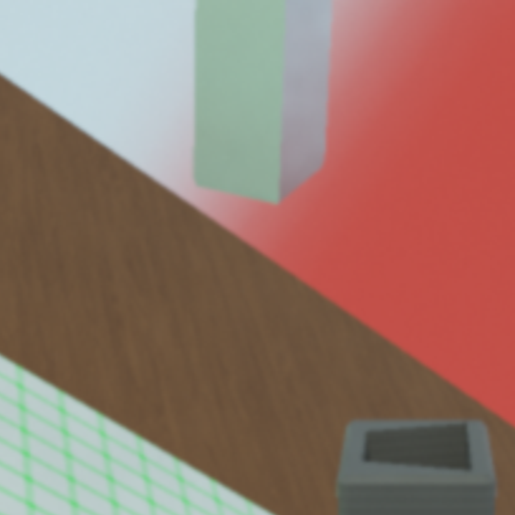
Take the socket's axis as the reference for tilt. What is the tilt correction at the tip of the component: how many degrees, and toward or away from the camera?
7° toward the camera
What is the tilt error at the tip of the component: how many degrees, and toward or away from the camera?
7° away from the camera
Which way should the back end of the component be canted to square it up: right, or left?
It should be canted left.
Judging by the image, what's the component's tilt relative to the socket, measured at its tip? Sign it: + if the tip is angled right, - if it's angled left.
-4°
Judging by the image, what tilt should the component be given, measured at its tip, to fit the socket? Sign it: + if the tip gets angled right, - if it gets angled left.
4°
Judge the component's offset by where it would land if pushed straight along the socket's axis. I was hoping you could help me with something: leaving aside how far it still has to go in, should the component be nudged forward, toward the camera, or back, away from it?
forward
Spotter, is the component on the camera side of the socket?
No
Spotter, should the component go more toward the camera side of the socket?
Yes
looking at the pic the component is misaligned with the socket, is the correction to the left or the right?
to the right
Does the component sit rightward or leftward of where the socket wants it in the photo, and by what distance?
Leftward, 9.3 mm
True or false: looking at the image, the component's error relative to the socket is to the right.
False
